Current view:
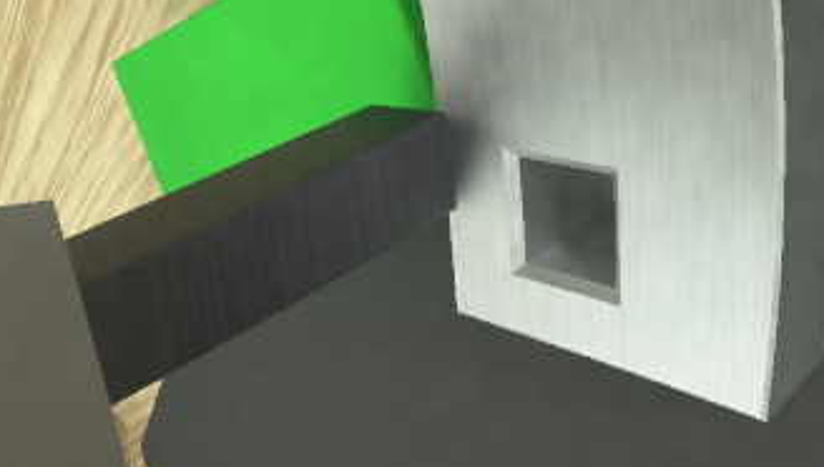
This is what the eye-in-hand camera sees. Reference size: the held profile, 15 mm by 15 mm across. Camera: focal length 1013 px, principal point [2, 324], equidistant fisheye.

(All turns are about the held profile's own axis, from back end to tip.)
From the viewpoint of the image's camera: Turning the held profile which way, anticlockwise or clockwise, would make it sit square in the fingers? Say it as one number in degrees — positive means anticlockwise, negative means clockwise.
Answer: -14
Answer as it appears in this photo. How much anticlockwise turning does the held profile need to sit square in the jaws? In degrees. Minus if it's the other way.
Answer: -14
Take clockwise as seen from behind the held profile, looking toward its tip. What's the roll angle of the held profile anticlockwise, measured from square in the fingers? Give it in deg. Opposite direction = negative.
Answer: 14
